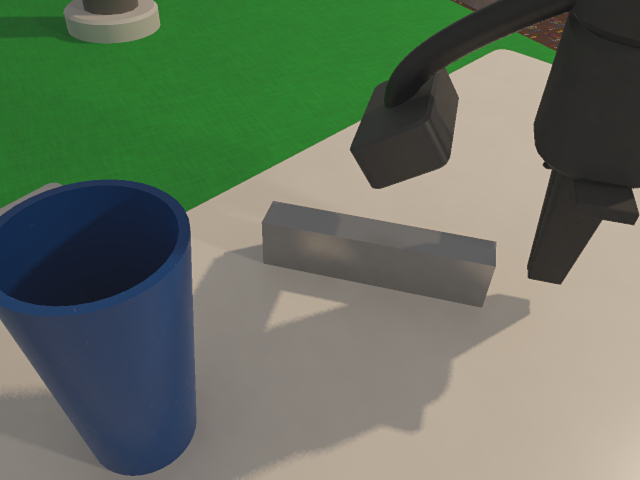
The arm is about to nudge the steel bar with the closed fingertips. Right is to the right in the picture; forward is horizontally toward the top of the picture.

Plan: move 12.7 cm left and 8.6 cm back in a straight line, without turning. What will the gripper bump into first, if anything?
The steel bar
